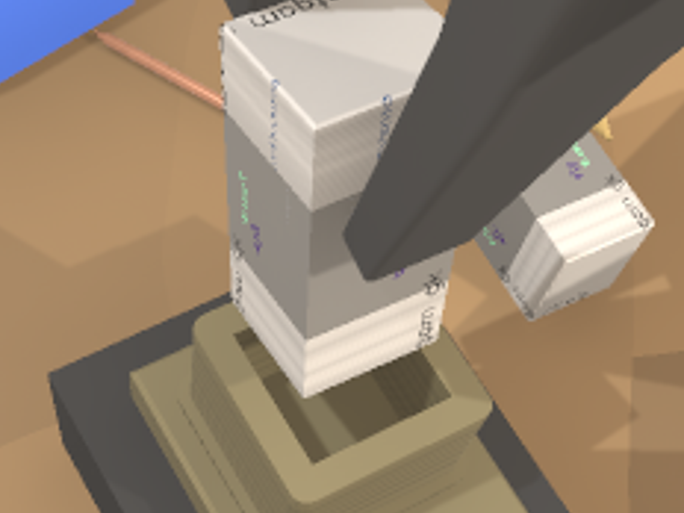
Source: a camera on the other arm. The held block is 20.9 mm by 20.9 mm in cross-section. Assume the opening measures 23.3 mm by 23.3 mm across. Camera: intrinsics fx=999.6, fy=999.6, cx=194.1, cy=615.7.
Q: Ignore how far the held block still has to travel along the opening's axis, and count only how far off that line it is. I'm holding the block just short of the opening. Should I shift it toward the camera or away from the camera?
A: I should shift it toward the camera.
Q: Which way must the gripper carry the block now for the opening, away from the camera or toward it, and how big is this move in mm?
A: Toward the camera, 3.4 mm.
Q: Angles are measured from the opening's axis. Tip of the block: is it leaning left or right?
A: Right.
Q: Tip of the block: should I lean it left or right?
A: Left.
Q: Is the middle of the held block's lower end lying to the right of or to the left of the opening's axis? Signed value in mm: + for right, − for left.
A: -3.1
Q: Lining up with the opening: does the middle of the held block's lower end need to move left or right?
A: Right
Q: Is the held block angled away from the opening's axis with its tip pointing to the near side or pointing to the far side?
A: Near side
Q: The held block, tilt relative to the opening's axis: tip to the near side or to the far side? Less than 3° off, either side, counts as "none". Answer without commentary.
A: Near side
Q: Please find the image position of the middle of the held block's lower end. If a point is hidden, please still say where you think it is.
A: (332, 322)
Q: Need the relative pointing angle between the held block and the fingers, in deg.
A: 25
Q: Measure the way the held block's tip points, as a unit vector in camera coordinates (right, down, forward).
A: [0.07, 0.48, 0.87]
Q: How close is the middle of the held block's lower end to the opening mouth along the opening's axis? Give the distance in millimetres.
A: 4.5 mm
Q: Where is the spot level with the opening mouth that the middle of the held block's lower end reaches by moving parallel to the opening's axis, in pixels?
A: (327, 340)
